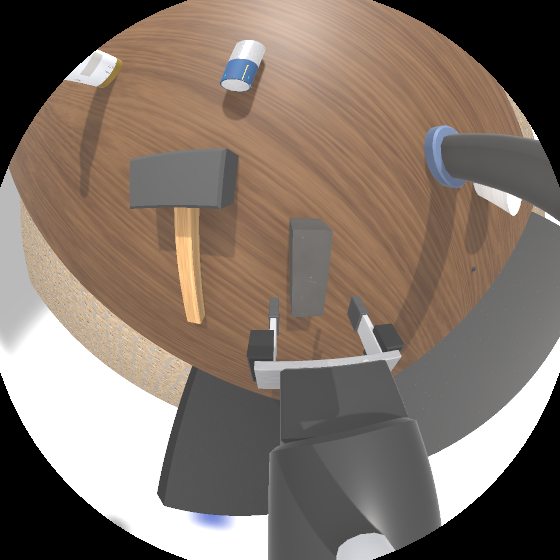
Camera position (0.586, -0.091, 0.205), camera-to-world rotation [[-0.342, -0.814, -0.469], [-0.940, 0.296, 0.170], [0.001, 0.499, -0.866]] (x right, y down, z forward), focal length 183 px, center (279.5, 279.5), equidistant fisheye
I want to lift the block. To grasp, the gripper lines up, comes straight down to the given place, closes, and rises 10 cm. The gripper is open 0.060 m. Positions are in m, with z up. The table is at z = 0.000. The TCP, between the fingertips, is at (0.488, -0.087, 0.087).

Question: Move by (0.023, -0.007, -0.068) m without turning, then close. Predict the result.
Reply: It's held firmly, and lifts cleanly.

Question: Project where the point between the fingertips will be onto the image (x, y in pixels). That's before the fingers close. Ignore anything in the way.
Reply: (305, 250)

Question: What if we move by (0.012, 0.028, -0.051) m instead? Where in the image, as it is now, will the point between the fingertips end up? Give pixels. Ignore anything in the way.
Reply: (278, 275)

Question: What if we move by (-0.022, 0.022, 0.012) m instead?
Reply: (299, 340)

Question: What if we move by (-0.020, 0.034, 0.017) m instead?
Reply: (284, 346)

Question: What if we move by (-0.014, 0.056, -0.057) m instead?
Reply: (263, 298)
